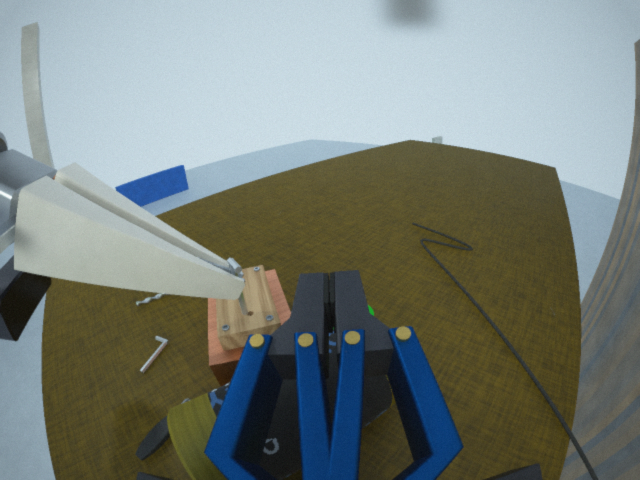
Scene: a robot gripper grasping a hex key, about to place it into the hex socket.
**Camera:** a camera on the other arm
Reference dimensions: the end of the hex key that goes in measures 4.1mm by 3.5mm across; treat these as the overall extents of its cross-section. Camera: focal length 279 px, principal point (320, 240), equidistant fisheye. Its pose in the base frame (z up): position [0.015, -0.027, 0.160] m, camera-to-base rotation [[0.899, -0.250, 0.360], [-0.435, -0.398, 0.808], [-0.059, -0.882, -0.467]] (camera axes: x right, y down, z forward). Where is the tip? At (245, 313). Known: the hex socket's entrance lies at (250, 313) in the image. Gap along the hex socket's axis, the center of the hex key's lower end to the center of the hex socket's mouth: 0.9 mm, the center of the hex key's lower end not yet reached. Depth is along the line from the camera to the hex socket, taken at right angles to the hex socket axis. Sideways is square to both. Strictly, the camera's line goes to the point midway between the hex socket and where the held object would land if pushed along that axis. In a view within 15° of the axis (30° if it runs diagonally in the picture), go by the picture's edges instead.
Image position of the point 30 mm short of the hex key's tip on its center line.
(233, 270)
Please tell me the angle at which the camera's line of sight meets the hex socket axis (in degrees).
49.5 deg
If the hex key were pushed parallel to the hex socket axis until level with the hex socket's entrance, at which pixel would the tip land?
(245, 314)
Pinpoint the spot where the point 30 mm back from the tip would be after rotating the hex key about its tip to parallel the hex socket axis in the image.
(234, 273)
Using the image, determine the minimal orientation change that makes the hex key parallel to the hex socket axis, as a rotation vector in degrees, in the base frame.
[6, -1, 0]
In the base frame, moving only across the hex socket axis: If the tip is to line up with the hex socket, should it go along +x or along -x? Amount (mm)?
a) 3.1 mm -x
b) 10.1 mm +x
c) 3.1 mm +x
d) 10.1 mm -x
c
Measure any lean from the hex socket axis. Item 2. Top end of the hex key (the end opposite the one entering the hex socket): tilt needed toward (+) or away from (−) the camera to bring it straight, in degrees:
6.0°
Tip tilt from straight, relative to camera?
6.0° toward the camera.
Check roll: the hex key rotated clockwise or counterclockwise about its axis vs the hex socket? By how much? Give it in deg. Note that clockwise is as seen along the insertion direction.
Unclear from this view: probably between 10.0 deg clockwise and 45.0 deg counterclockwise. A closer look or another angle would help.
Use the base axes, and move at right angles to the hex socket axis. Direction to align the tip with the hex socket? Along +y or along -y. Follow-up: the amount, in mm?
-y, 0.2 mm
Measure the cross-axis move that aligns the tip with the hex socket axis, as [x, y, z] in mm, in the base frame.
[3.1, -0.2, 0.0]
